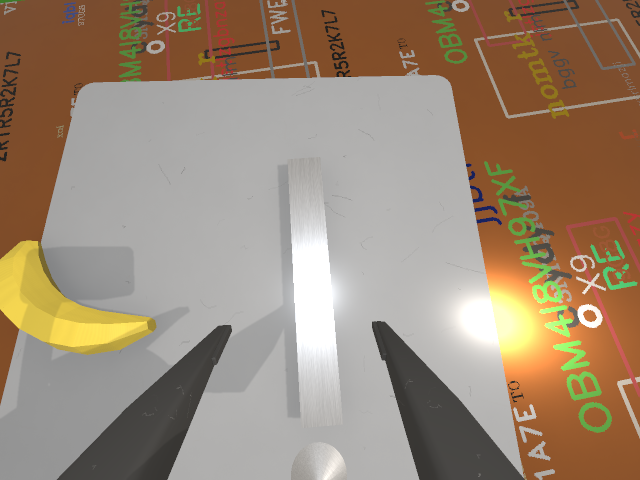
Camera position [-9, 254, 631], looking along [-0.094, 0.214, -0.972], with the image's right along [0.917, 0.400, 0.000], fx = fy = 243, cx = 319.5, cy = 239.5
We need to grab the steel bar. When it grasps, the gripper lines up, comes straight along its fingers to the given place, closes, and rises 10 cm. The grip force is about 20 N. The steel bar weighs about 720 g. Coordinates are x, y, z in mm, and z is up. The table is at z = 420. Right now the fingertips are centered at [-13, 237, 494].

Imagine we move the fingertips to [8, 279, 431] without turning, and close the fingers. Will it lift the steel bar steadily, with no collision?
No.

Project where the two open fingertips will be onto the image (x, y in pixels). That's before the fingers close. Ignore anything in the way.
[306, 278] and [398, 276]

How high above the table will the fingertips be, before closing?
11 mm

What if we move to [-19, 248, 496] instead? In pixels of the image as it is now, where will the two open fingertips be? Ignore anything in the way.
[230, 303] and [369, 300]
